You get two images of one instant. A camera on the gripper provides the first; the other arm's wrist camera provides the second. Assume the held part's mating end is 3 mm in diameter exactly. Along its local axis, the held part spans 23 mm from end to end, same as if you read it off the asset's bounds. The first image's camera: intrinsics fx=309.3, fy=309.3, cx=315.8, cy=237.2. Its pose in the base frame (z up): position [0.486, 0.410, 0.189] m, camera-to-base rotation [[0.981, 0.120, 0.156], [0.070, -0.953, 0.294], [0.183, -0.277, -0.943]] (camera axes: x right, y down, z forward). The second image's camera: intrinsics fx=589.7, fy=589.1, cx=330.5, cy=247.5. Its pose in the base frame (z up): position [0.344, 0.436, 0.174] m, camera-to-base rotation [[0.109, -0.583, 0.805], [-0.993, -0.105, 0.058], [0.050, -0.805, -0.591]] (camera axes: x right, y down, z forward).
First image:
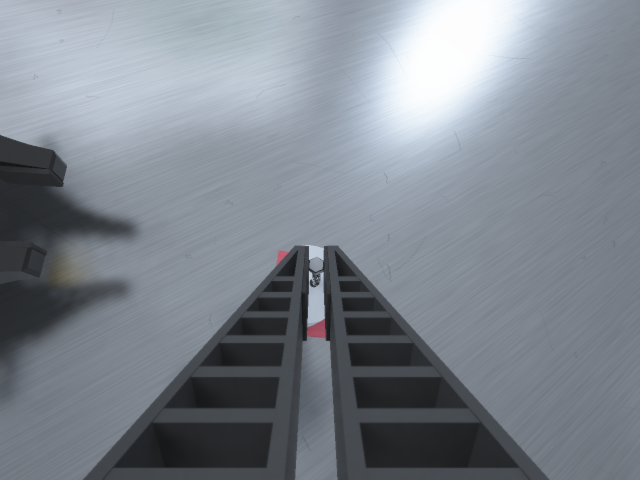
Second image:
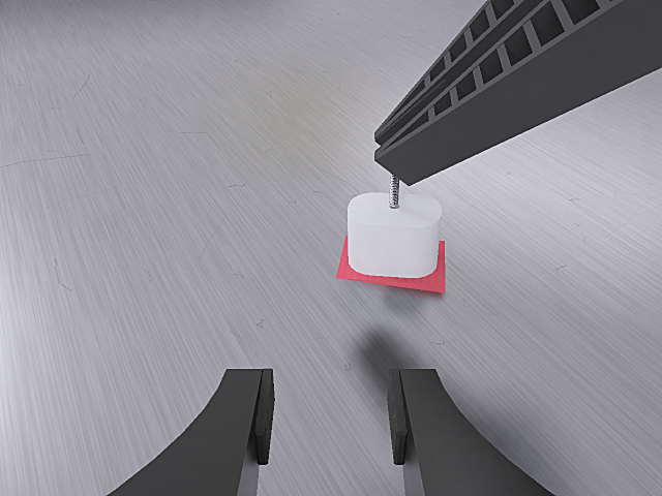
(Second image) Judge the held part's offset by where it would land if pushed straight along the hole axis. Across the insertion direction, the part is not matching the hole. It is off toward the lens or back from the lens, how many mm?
Back from the lens, 1 mm.
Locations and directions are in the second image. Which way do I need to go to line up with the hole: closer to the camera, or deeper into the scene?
Closer to the camera.
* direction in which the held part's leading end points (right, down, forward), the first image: [0.00, 0.36, 0.93]
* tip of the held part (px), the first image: [316, 282]
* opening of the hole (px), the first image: [313, 282]
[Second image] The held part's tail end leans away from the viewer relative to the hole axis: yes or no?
no
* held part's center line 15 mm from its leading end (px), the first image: [316, 271]
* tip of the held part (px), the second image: [393, 203]
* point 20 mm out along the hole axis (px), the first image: [325, 268]
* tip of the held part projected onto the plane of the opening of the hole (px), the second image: [393, 204]
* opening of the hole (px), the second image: [394, 206]
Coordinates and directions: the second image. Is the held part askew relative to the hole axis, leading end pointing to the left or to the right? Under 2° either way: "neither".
neither
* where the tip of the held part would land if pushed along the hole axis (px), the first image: [316, 282]
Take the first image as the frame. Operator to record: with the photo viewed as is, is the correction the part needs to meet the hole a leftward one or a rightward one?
Leftward
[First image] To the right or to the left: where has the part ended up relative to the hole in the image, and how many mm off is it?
To the right, 1 mm
